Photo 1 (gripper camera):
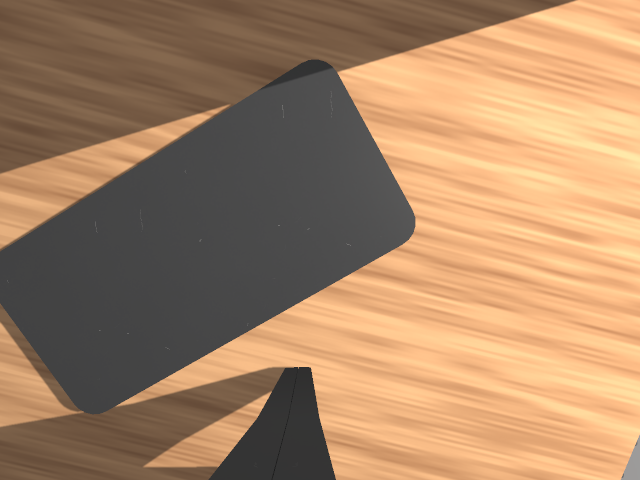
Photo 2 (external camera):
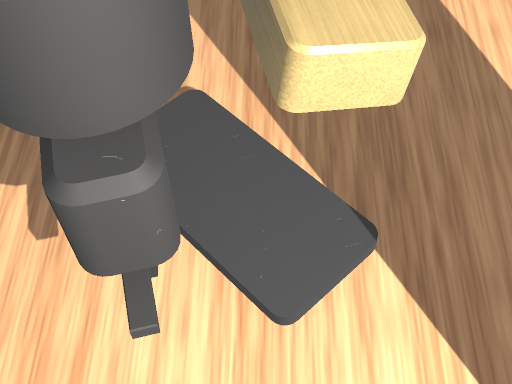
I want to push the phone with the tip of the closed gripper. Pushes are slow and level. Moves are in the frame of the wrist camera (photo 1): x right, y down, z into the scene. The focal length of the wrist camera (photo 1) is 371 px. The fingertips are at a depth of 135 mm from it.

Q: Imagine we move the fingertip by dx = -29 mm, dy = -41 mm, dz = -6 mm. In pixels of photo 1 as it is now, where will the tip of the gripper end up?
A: (213, 260)

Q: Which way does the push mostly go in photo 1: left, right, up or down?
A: up

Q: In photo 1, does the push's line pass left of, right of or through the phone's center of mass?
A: Through it

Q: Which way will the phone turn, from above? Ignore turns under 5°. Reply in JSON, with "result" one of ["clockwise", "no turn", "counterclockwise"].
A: {"result": "no turn"}
